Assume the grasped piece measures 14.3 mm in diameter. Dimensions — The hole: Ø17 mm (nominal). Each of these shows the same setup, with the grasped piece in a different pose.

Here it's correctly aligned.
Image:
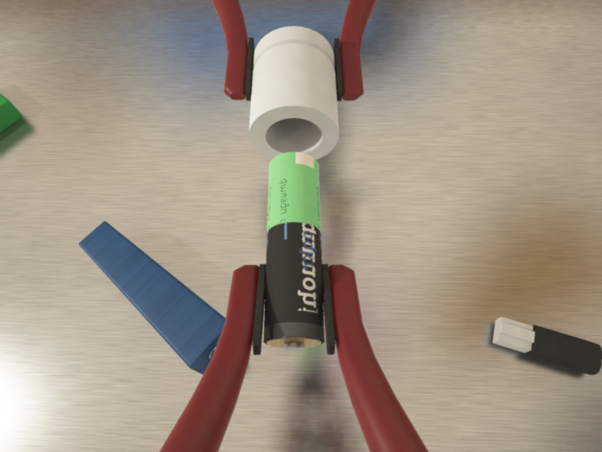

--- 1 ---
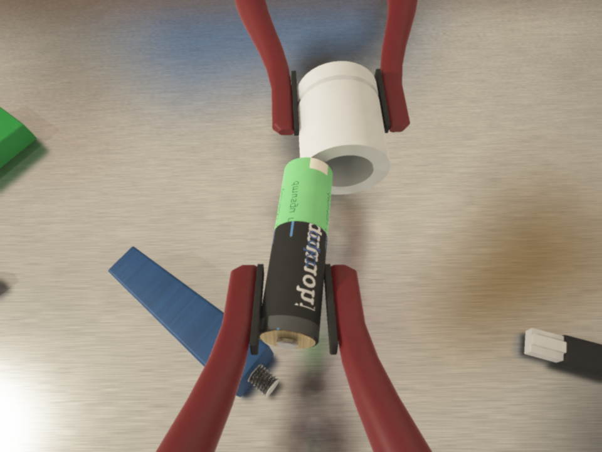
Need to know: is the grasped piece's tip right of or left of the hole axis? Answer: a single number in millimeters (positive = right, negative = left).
-11

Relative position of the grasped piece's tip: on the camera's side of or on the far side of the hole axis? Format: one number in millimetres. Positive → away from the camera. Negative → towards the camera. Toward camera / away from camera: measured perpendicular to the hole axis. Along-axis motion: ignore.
-4

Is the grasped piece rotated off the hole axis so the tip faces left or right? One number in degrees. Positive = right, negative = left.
+8

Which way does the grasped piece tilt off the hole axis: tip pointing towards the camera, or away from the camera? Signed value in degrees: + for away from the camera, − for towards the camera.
+7

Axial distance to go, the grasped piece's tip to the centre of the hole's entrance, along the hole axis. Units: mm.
1 mm

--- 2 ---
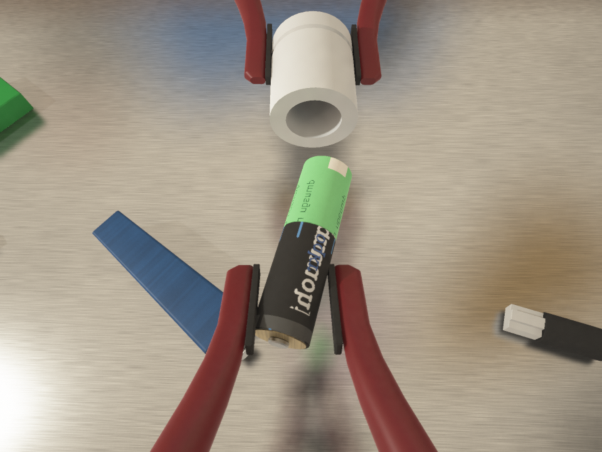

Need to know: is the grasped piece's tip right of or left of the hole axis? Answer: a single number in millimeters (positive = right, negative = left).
+4

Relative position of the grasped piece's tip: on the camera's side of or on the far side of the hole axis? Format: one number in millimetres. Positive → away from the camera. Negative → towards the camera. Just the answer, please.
+2

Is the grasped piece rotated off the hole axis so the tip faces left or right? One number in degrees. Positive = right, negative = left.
+15

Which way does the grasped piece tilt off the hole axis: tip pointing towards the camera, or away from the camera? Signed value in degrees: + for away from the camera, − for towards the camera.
+3

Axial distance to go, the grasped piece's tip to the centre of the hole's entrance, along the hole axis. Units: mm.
17 mm

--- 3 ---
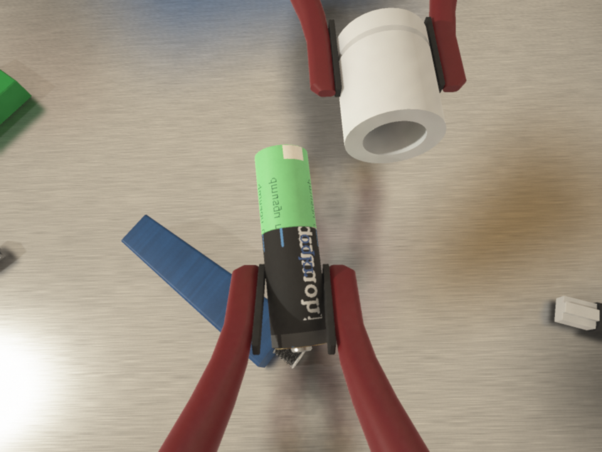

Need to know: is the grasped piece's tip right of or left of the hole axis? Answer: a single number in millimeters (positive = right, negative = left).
-31

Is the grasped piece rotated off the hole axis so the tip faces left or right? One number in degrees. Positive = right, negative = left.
-2

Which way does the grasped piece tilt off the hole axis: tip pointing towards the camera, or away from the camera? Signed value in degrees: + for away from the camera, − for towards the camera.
-7

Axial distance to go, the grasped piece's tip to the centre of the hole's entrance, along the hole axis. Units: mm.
2 mm
